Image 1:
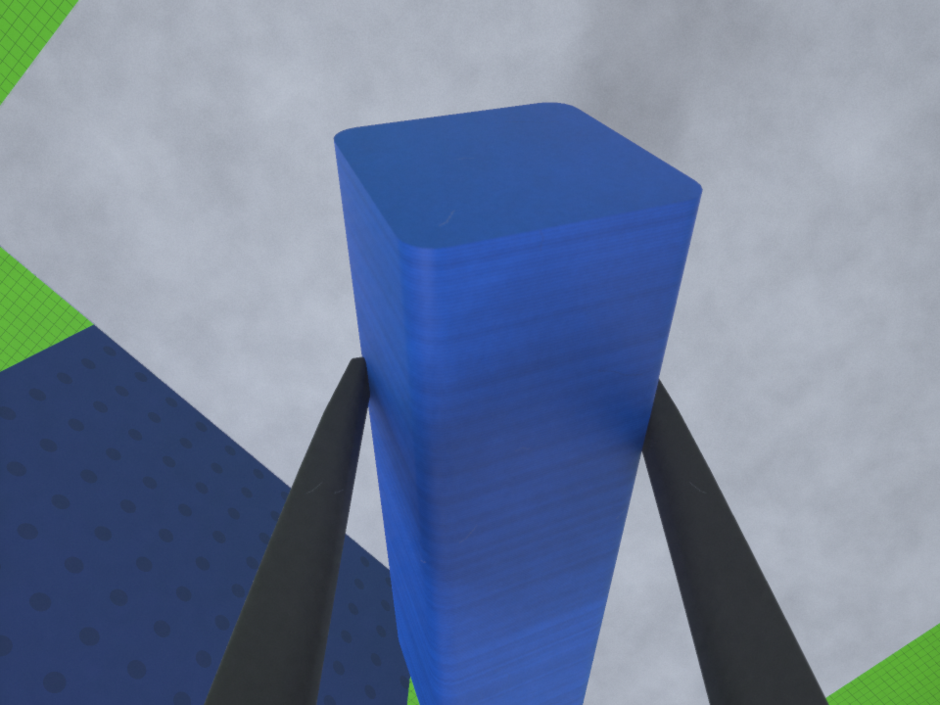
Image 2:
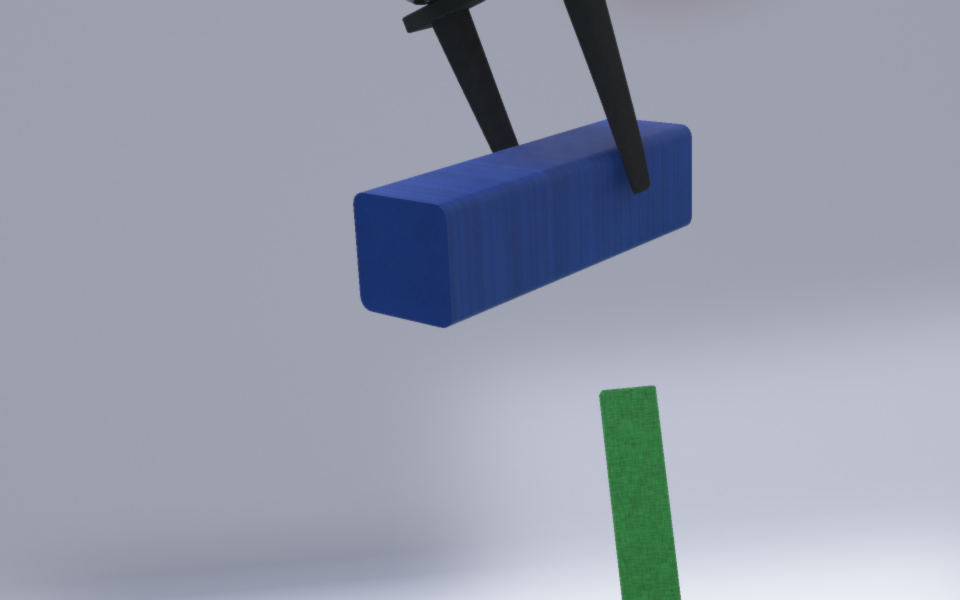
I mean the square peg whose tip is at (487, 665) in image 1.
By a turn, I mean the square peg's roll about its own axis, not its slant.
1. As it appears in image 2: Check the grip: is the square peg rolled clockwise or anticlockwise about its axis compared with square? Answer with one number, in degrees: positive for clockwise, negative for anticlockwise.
22
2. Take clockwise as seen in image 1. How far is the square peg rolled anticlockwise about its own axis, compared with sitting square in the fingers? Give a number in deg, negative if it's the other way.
22
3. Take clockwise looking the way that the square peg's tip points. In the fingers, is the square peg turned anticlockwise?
yes
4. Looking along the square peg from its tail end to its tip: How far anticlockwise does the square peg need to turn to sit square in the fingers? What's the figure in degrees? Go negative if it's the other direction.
-22
